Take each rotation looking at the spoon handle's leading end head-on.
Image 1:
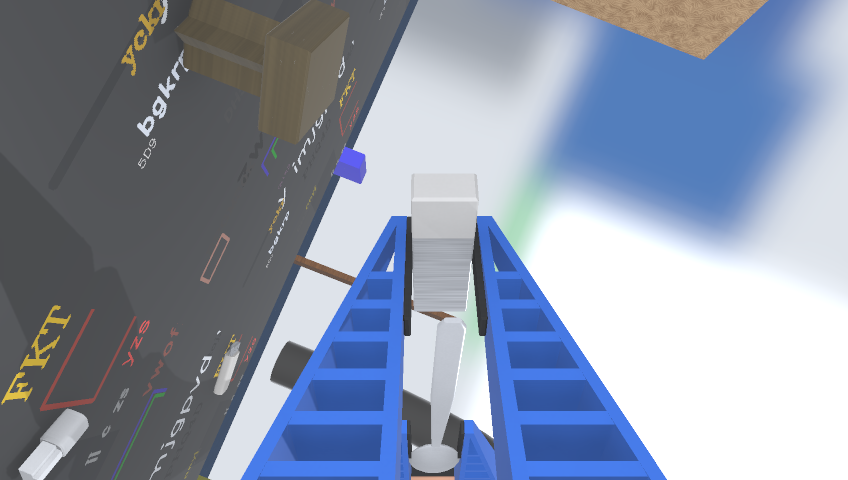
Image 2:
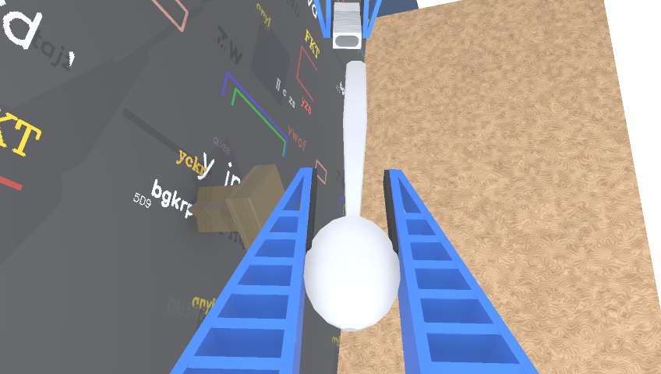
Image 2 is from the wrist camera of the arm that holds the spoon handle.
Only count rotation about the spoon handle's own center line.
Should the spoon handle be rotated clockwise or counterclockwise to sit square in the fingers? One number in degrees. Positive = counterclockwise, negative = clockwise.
0

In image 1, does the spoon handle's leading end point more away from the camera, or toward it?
toward
